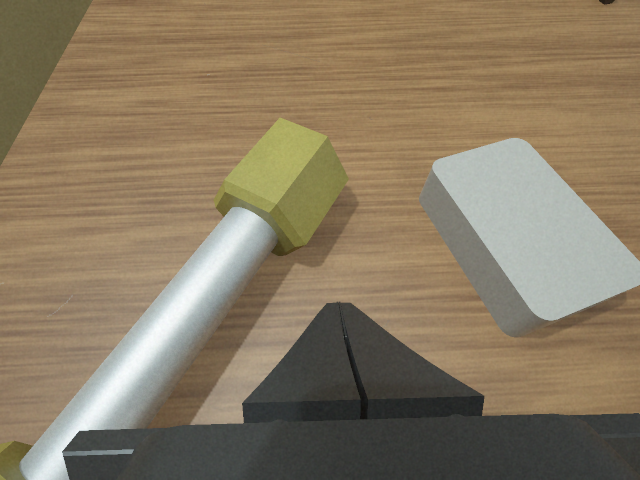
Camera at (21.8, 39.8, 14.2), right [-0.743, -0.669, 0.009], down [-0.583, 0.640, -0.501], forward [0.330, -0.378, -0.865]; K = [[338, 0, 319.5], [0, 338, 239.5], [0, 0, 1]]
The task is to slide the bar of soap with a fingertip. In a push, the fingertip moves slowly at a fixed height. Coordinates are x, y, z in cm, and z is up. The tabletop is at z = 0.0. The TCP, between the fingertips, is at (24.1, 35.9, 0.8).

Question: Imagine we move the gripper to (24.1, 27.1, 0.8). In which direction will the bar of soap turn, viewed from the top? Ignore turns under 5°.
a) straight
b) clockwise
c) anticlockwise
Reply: b
